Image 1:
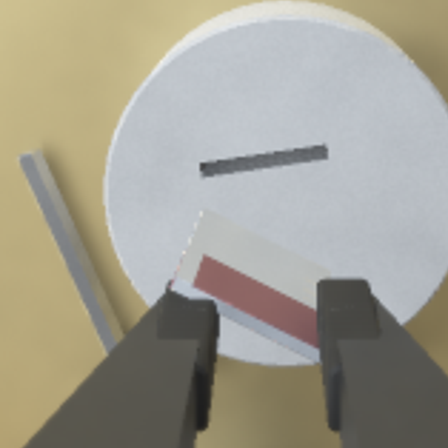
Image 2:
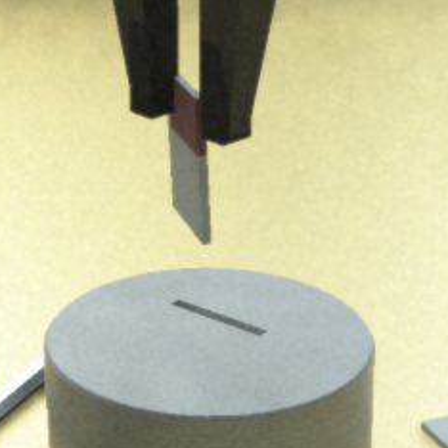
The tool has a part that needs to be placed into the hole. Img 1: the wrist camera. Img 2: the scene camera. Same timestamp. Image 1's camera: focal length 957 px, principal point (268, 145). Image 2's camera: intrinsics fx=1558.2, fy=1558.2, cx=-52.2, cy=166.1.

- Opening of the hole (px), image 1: (263, 161)
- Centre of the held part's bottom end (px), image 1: (264, 244)
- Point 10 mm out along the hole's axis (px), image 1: (263, 174)
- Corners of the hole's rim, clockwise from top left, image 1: (199, 163), (326, 144), (329, 159), (201, 178)
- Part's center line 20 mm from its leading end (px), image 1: (256, 288)
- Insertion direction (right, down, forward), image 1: [0.01, -0.23, 0.97]
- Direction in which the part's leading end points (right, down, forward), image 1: [0.06, -0.23, 0.97]
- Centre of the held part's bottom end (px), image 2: (191, 225)
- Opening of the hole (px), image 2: (218, 317)
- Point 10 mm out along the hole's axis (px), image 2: (217, 276)
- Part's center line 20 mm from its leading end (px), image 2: (187, 137)
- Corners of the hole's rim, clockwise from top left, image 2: (170, 304), (178, 299), (268, 331), (259, 336)
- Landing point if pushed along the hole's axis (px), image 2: (192, 329)
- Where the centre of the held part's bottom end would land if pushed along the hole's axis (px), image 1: (267, 201)
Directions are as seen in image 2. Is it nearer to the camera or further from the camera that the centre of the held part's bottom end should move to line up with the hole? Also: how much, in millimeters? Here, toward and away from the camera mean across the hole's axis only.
6.0 mm further
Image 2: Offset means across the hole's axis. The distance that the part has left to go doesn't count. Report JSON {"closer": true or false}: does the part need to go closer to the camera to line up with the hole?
{"closer": false}
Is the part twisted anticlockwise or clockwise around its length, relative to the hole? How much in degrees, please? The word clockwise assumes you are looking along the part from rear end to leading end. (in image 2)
35.9° clockwise
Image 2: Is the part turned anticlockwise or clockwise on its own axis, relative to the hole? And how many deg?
35.9° clockwise
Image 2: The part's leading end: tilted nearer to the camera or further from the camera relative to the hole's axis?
Nearer
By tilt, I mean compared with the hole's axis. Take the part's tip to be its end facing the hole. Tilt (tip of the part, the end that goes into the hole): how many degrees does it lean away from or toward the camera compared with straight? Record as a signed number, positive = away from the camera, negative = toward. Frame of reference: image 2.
-1.8°
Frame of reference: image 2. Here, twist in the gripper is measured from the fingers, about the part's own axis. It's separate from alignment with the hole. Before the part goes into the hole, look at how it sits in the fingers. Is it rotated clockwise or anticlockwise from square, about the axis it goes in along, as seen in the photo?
It's rotated clockwise from square.
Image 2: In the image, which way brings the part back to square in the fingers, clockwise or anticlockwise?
anticlockwise
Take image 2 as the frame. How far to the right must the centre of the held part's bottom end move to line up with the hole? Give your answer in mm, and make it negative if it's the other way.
5.6
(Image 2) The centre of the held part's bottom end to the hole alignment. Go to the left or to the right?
Right
